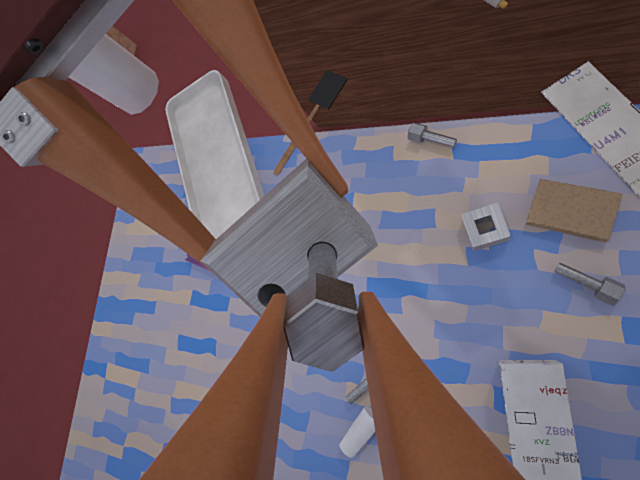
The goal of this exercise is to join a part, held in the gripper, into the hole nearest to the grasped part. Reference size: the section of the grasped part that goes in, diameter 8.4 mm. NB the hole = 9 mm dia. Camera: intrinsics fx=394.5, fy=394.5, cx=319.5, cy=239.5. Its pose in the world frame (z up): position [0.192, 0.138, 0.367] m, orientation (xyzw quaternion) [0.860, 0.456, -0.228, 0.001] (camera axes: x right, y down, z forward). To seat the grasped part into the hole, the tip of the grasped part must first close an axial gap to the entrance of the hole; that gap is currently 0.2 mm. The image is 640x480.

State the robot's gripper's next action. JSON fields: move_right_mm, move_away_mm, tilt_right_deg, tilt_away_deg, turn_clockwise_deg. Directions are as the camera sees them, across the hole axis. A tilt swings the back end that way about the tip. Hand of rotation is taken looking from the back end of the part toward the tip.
{"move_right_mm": 0.0, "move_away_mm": 0.0, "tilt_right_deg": 0, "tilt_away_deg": 0, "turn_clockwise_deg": 0}
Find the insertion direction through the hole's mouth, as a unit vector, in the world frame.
[-0.64, 0.00, -0.77]
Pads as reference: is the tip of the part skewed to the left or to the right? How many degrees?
0°
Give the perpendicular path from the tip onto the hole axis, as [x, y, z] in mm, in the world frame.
[0.0, 0.0, 0.0]
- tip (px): [322, 255]
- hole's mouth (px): [322, 255]
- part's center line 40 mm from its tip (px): [324, 325]
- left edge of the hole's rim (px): [307, 255]
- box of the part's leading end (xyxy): [308, 243, 335, 268]
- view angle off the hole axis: 22°
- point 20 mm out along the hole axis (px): [322, 284]
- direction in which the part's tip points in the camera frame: [0.00, -0.34, 0.94]
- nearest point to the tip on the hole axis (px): [322, 255]
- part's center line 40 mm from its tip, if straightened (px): [324, 325]
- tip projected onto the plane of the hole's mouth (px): [322, 255]
